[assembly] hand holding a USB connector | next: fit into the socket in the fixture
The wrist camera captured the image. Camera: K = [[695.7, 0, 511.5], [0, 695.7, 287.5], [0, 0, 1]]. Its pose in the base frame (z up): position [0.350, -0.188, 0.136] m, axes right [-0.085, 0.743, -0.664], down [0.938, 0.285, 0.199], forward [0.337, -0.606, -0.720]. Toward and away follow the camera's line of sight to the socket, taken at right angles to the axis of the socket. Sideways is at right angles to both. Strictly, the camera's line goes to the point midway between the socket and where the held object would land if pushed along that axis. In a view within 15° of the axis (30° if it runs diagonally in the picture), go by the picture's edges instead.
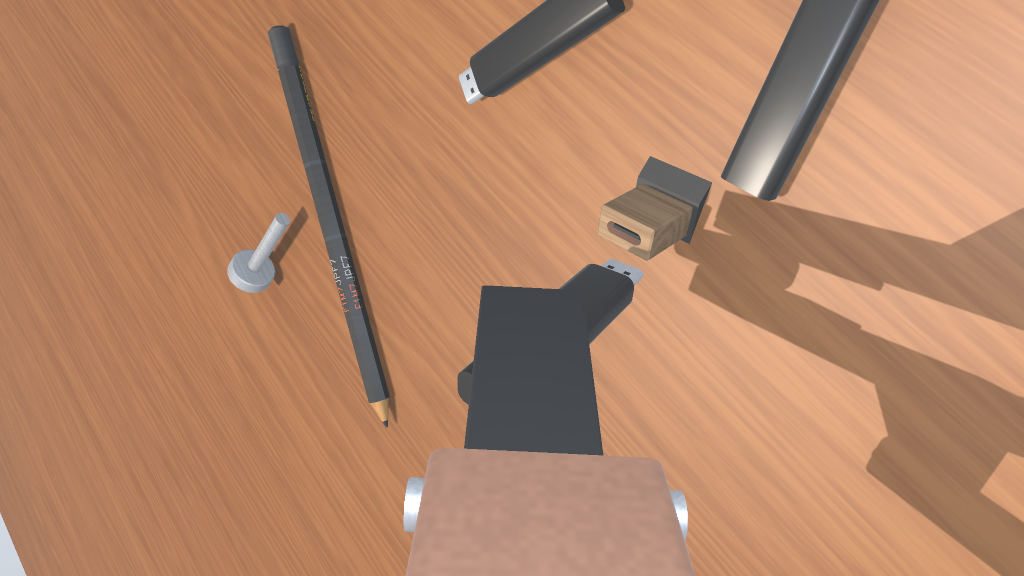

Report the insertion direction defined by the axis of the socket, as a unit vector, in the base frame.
[-0.24, 0.04, -0.97]
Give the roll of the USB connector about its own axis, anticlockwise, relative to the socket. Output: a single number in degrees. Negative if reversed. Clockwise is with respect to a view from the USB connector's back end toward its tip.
3
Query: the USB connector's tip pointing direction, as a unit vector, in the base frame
[-0.22, -0.13, -0.97]
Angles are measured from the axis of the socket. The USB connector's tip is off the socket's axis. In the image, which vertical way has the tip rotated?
Up
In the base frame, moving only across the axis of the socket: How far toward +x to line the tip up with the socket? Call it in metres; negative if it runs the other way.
-0.006
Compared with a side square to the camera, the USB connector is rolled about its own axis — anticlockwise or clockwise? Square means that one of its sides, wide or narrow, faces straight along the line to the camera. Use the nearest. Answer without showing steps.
anticlockwise
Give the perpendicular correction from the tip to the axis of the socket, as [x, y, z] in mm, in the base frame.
[-6.0, -2.6, 1.3]
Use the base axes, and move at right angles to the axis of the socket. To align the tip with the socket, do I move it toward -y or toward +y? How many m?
-y, 0.003 m
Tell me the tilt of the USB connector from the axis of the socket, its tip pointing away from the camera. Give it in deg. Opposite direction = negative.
8
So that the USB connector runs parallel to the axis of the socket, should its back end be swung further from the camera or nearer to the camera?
further
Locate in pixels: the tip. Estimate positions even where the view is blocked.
(625, 268)
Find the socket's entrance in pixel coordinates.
(623, 233)
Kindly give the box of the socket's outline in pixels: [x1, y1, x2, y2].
[607, 221, 641, 245]
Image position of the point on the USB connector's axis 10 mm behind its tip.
(602, 289)
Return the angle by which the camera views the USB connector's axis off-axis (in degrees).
37 degrees
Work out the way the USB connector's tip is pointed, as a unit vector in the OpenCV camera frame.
[0.57, -0.43, 0.70]
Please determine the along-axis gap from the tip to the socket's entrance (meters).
0.003 m
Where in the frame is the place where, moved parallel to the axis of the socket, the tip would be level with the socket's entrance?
(634, 263)
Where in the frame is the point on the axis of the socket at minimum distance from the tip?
(614, 238)
